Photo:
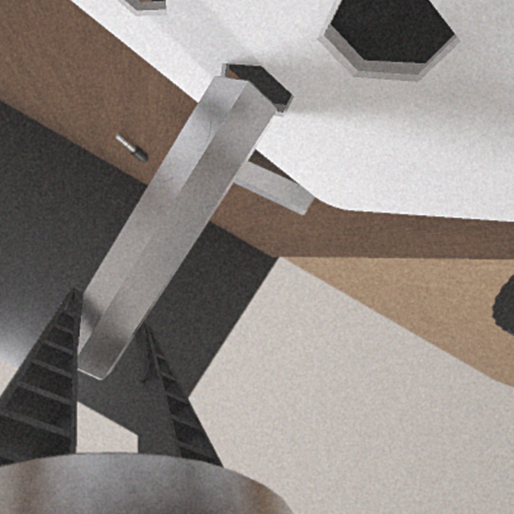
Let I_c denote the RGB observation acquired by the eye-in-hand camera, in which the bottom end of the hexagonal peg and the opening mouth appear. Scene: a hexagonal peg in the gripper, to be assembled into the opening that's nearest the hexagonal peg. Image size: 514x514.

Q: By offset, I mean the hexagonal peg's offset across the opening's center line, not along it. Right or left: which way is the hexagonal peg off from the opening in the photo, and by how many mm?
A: Left, 1.4 mm

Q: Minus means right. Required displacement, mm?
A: -1.4 mm

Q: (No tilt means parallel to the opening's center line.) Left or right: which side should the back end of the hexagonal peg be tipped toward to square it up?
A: Right
